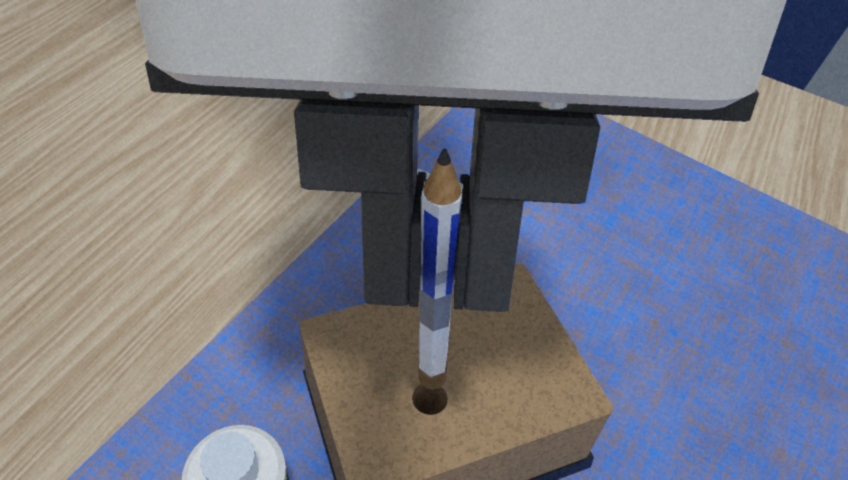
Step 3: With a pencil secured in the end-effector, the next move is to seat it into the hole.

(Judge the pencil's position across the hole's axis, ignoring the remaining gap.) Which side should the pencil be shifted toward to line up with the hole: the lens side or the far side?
the far side
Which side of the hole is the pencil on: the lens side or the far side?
the lens side
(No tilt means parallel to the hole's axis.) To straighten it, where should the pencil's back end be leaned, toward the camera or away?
It should be leaned away from the camera.
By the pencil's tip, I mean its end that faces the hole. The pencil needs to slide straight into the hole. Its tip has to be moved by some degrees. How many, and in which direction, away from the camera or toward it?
8 degrees, toward the camera.
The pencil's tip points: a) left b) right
b
